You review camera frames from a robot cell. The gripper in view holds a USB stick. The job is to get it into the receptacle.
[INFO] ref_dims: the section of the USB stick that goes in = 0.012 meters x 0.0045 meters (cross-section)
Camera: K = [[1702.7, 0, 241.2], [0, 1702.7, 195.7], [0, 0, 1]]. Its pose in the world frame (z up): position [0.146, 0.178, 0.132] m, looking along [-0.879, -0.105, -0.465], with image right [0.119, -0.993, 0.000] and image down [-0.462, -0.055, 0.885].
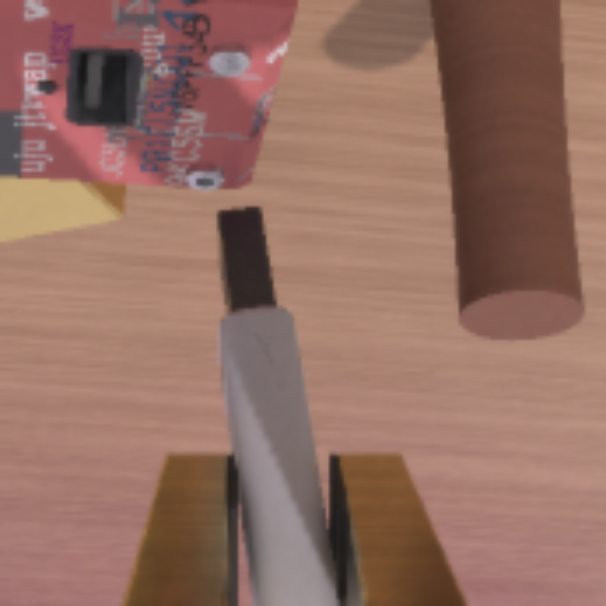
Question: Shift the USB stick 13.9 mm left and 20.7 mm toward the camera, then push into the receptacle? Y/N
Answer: No. Tilt the USB stick's back end 8° left, pivoting on its leading end. Turn it 7° clockwise, as seen from its back end. Then make that move, and push it straight in.
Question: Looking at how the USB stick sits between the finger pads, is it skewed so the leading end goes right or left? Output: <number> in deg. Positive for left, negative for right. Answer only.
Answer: 8
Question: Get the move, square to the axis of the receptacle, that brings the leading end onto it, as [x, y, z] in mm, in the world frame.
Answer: [19.6, 15.4, 0.0]
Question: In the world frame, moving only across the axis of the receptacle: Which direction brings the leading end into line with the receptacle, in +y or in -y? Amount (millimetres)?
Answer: +y, 15.4 mm
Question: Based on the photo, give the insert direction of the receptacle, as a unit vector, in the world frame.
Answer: [0.00, 0.00, -1.00]
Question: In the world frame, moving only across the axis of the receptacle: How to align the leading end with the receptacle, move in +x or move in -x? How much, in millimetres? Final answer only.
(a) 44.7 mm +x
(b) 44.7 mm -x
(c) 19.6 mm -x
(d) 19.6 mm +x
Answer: d
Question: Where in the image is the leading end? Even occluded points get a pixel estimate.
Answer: (239, 233)
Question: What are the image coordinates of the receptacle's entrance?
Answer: (103, 88)
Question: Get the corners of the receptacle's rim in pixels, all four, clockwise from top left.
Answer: (78, 51), (133, 55), (125, 123), (74, 120)
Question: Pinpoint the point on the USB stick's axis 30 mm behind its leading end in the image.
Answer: (280, 508)
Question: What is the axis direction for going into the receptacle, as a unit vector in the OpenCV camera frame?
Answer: [0.00, -0.89, 0.47]
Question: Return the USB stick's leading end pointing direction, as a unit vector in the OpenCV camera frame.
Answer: [-0.14, -0.88, 0.46]
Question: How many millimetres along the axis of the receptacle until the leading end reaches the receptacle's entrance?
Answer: 4.8 mm
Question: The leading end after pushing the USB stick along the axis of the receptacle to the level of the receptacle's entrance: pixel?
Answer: (239, 192)
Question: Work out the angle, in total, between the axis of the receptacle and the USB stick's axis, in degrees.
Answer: 8°
